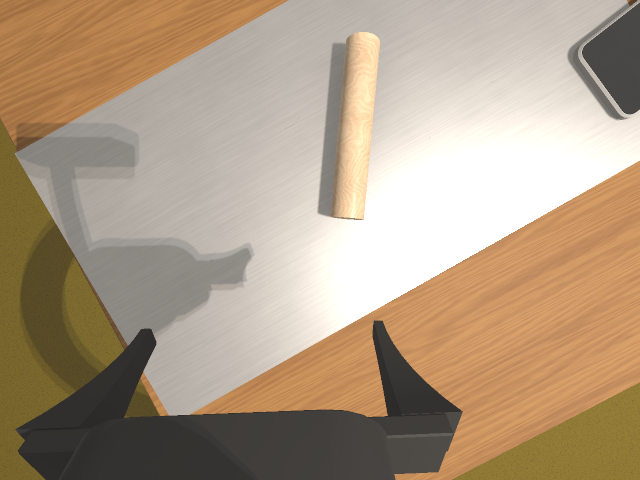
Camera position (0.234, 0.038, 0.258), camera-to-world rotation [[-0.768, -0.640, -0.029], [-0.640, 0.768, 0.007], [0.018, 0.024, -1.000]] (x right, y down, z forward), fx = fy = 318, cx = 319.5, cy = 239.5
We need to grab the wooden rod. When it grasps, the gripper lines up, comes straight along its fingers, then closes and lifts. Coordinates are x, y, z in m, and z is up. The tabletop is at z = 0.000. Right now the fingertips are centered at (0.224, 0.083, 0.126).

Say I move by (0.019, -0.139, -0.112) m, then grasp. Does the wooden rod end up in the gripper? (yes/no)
yes
